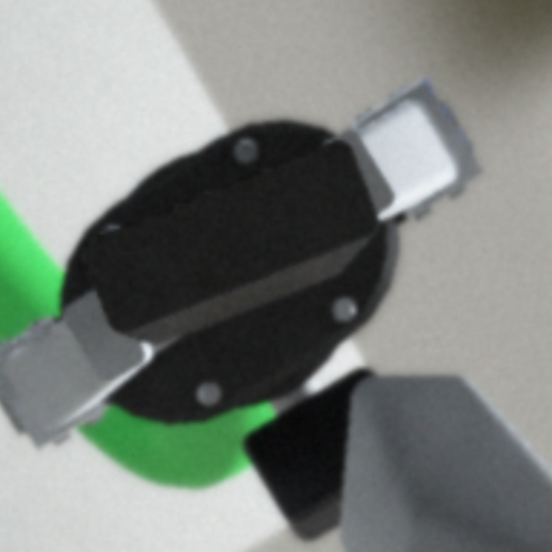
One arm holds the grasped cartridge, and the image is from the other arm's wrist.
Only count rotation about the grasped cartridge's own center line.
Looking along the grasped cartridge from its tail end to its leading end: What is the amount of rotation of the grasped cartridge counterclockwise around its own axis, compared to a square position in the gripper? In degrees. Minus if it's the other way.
+11
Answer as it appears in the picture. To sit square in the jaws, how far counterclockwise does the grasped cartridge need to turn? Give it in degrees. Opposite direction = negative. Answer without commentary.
+11
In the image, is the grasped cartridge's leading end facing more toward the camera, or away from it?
toward
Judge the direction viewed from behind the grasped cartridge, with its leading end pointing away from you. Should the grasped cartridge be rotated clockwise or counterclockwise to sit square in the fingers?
clockwise
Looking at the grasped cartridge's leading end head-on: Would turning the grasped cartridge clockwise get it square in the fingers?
no
